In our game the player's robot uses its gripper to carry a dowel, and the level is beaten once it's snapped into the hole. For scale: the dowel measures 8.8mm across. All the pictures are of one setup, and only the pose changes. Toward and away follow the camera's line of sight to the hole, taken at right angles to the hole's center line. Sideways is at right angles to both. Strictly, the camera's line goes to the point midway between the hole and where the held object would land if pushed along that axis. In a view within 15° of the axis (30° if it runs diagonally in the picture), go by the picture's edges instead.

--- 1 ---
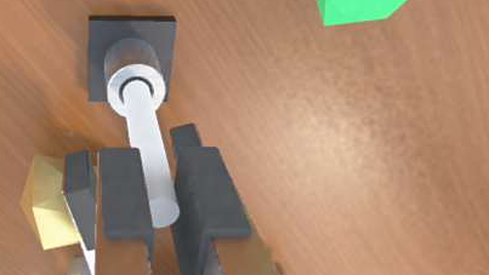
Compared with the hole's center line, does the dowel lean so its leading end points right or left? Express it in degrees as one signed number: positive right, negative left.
0
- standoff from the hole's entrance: 0.2 mm

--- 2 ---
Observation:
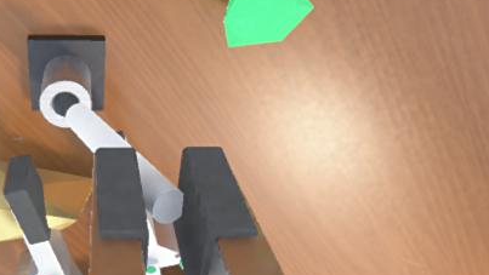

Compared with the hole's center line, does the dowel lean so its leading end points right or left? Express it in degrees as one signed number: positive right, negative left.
-19
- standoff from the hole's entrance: 21.9 mm

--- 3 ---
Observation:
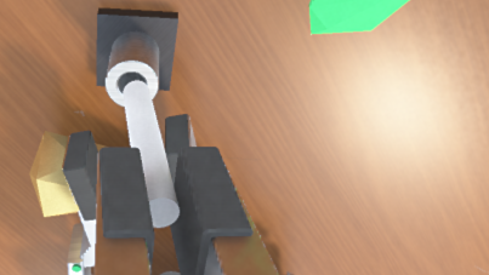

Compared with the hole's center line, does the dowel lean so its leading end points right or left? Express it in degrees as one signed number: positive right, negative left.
-7
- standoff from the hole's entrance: 17.2 mm

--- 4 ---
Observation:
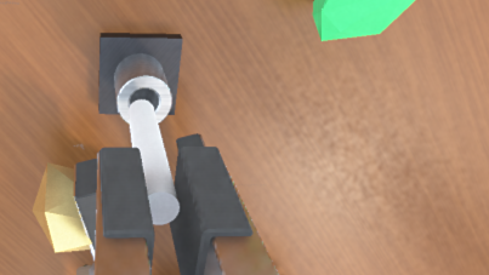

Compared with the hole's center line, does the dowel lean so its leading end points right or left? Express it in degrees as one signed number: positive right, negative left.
0
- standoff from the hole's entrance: 7.6 mm

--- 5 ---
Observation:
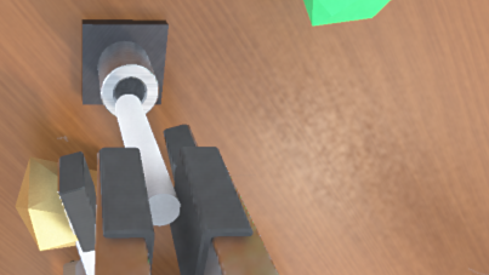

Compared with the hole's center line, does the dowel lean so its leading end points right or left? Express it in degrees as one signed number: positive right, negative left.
-2
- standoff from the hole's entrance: 2.5 mm

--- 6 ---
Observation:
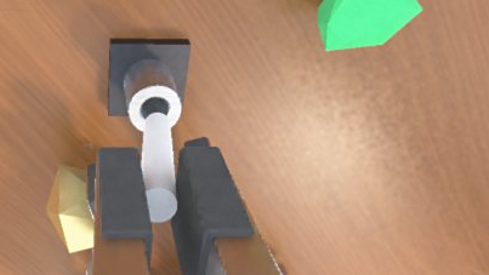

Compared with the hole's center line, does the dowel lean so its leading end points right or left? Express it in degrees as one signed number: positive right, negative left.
4
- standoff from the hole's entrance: 12.8 mm

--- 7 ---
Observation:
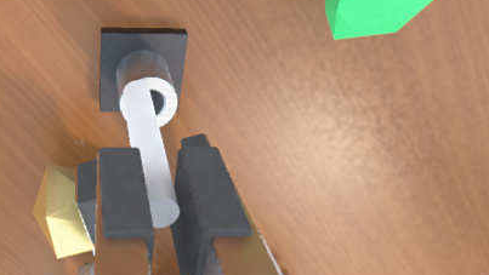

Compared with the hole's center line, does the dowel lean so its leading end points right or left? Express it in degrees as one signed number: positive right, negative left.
0
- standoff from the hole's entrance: 0.1 mm

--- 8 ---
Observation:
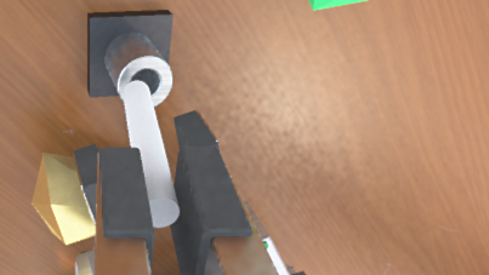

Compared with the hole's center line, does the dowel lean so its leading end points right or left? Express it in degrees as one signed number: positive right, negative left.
7
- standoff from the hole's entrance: 6.8 mm
